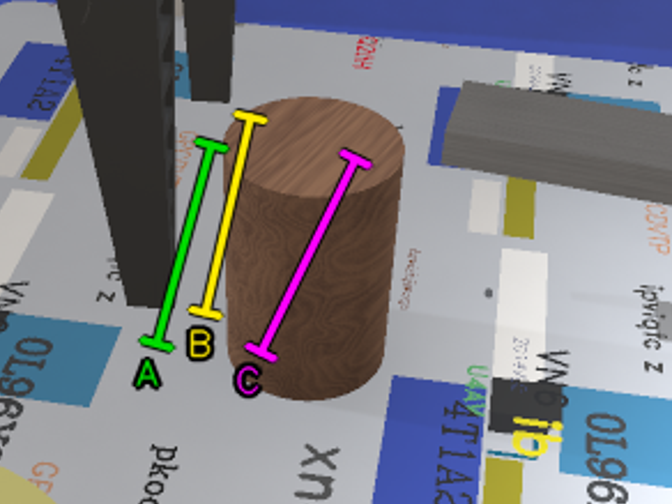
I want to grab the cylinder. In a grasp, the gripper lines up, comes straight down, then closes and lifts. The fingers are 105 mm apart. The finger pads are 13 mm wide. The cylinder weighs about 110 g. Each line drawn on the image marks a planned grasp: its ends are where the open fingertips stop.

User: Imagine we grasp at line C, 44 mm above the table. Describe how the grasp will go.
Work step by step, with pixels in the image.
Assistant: Open fingertips: [261, 352] and [355, 159]
Way in: clear.
The fingers overlap it by 36 mm from their tips.
Width at the pads: 53 mm
Once gripped, the pads press on it head-on.
Weight: about 110 g
Center of mass: [309, 252], 1 mm horizontally from the middle of where it's gripped
The pads can hold that.
Answer: It's held firmly, and lifts cleanly.
